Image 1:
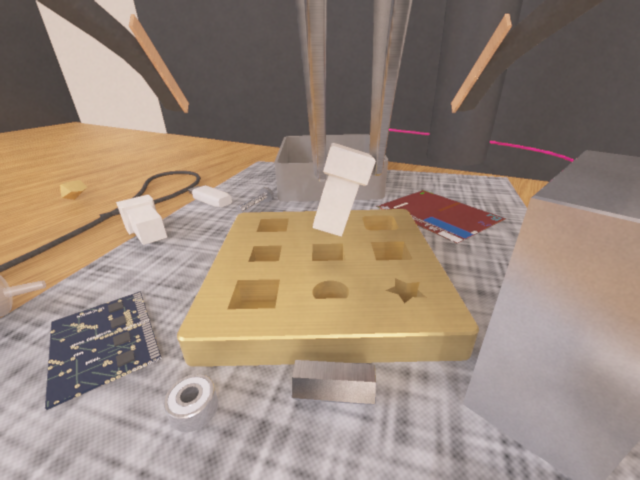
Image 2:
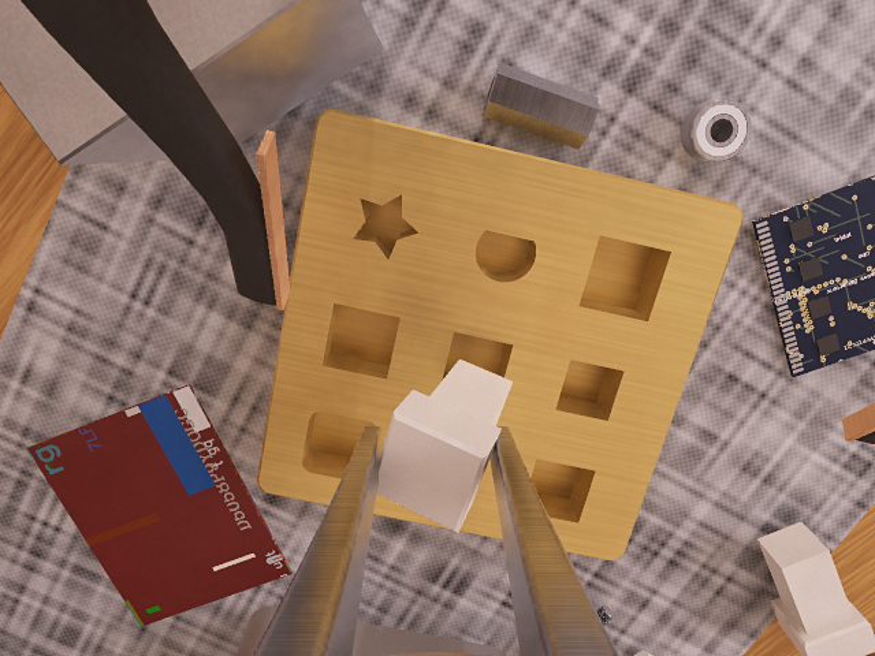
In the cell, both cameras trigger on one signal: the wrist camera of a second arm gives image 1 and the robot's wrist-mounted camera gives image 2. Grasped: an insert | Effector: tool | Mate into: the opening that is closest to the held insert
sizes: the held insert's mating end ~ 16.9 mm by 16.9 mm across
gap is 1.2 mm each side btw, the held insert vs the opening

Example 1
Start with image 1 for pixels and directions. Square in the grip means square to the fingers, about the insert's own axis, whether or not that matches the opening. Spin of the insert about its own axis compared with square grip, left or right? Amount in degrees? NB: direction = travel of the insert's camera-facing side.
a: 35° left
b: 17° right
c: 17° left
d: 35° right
c
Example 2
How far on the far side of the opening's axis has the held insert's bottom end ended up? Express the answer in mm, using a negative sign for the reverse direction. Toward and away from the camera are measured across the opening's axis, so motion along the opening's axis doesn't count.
3
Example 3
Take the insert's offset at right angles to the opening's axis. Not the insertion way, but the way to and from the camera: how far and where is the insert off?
3 mm too far from the camera
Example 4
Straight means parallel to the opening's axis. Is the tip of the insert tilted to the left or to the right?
The tip is tilted to the left.
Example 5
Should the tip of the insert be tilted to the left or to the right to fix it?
The tip should be tilted to the right.
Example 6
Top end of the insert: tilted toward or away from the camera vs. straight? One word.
away
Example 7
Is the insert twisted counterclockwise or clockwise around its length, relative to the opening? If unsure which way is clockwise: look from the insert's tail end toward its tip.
clockwise
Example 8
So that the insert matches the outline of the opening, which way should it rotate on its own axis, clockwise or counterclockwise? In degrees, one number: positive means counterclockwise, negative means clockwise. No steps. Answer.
5
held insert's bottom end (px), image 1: [327, 227]
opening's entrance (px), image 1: [328, 251]
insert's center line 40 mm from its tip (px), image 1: [349, 160]
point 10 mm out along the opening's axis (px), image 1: [328, 237]
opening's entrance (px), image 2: [476, 366]
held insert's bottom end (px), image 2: [477, 394]
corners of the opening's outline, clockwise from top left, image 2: [454, 332], [513, 344], [498, 400], [440, 387]
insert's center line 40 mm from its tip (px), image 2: [433, 462]
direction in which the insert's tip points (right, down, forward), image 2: [0.33, -0.31, 0.89]
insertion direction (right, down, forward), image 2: [0.00, -0.27, 0.96]
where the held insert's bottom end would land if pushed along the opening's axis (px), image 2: [474, 376]
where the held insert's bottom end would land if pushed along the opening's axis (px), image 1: [327, 249]
